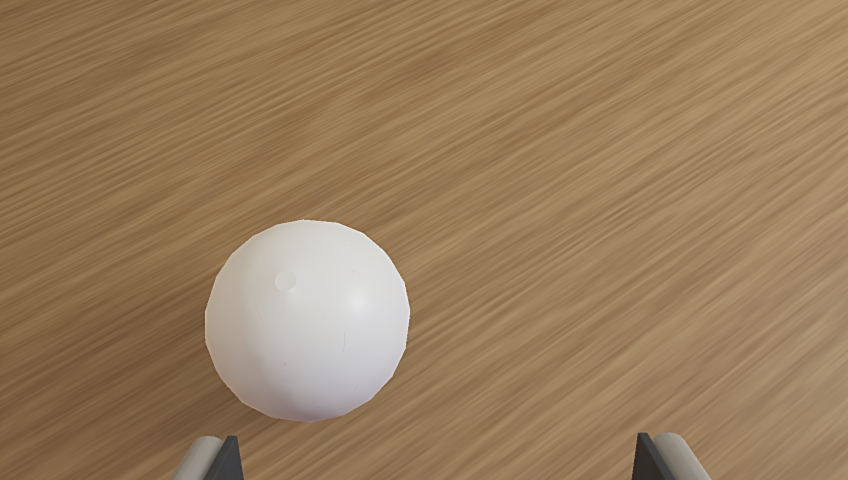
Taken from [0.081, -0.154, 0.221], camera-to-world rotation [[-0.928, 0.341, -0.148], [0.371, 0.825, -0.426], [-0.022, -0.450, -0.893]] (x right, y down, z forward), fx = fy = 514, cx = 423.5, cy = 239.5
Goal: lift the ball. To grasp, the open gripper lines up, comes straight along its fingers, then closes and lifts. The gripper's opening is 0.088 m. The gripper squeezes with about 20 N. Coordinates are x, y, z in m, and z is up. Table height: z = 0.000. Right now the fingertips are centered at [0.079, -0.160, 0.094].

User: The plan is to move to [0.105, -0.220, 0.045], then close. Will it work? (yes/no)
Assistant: yes

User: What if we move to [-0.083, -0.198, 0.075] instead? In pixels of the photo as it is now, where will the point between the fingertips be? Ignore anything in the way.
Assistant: [840, 161]
